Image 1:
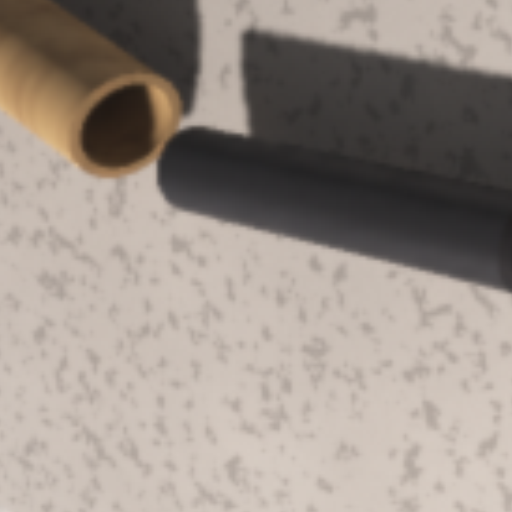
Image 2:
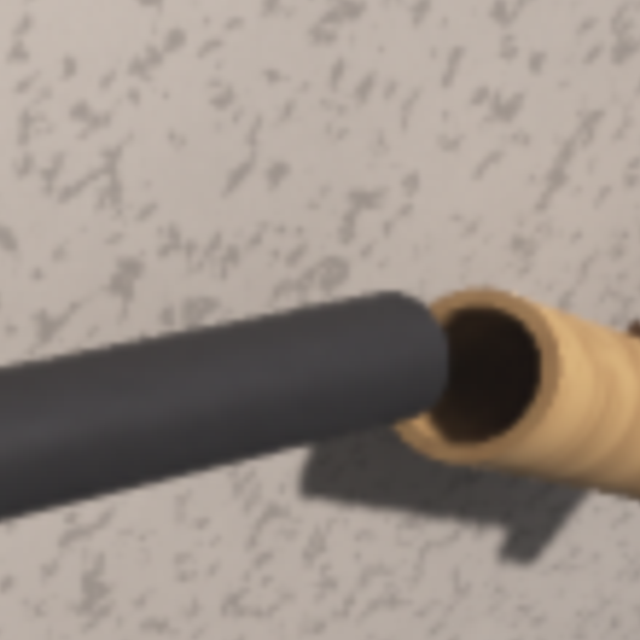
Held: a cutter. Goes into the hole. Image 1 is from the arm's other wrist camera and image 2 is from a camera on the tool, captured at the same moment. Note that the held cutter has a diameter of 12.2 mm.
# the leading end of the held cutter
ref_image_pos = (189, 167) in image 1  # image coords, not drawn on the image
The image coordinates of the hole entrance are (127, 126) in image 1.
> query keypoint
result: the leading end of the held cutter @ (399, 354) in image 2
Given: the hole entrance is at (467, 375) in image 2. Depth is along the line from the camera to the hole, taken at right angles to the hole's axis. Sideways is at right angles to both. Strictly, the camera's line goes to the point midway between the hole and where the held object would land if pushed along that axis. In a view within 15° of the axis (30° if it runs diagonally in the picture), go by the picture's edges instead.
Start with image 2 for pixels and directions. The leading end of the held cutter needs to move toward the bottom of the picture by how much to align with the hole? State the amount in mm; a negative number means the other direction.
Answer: 0.2
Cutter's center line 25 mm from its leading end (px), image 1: (327, 199)
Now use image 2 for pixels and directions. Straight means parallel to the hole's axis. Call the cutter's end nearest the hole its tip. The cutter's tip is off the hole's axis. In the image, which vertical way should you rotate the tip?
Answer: Down
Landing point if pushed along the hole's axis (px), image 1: (131, 126)
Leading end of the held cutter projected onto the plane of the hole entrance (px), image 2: (463, 372)
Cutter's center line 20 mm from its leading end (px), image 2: (239, 390)
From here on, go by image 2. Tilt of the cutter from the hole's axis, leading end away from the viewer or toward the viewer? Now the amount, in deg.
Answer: Toward, 6.7 degrees
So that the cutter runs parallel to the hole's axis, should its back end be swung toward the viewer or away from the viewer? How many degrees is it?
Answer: Toward, 6.7 degrees
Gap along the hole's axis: 12.0 mm
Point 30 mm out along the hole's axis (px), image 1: (277, 234)
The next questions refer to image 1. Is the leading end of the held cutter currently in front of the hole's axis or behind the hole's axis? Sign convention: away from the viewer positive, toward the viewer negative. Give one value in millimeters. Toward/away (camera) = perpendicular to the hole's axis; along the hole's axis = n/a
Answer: 0.5
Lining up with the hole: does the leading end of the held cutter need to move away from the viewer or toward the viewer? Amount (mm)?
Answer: Toward, 0.5 mm
